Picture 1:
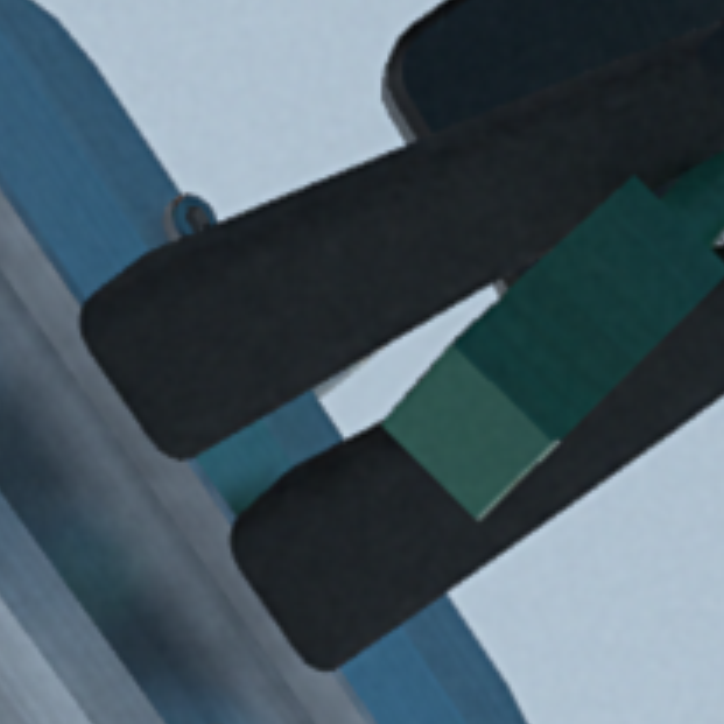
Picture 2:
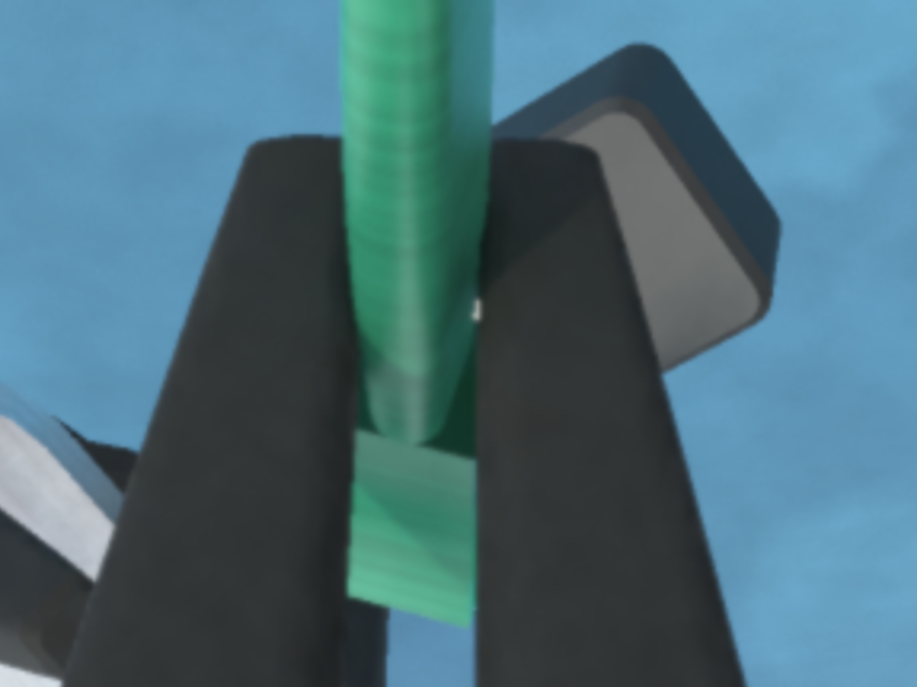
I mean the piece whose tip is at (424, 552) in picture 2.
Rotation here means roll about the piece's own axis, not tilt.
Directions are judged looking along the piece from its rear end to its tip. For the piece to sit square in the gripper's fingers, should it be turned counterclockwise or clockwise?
Counterclockwise
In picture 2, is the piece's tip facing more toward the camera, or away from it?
Away
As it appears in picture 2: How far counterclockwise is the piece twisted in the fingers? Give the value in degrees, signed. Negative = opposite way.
-16
